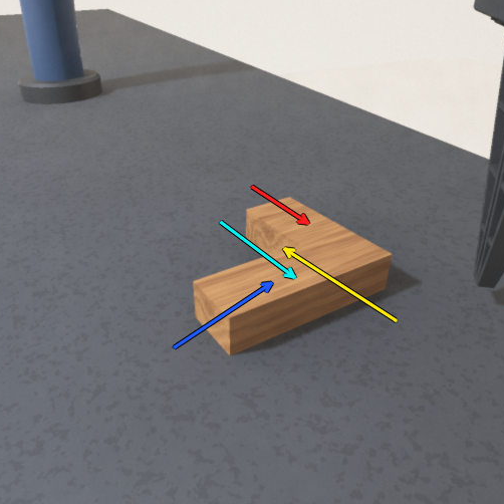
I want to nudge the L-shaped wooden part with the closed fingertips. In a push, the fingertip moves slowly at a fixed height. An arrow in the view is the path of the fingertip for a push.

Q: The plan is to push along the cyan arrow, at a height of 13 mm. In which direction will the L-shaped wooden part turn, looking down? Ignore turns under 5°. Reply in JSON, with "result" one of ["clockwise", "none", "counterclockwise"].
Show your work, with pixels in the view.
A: The push goes from (221, 222) to (294, 276).
In the view, it goes mostly right.
The center of mass is at (293, 265). Projected to the push's height, it's at (294, 258).
The push's line passes below the center of mass.
Pushing right, below the center of mass, turns it counterclockwise.
Answer: {"result": "counterclockwise"}
